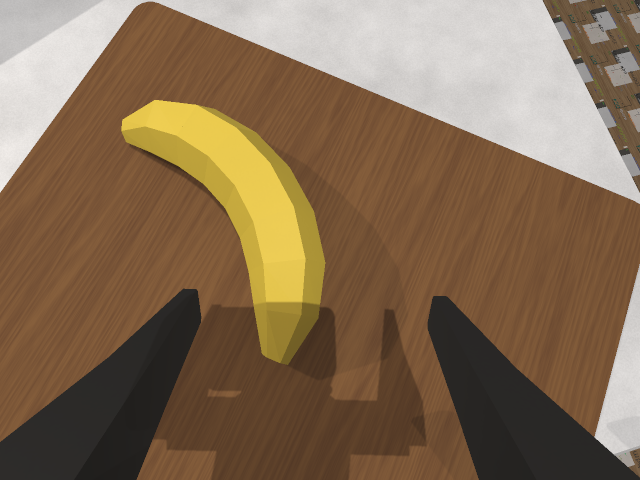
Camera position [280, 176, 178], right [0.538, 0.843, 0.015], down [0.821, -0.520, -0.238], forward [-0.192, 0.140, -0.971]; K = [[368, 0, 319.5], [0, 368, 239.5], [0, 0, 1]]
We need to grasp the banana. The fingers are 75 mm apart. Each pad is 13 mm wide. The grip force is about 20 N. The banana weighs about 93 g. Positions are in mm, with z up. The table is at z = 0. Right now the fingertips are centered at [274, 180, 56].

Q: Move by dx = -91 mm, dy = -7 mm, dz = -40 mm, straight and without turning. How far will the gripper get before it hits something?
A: About 80 mm

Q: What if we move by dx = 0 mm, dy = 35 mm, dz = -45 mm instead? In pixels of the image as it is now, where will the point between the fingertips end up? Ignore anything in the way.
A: [378, 272]

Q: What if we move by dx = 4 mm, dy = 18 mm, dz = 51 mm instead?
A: [404, 260]

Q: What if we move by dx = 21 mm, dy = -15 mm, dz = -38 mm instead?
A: [310, 376]
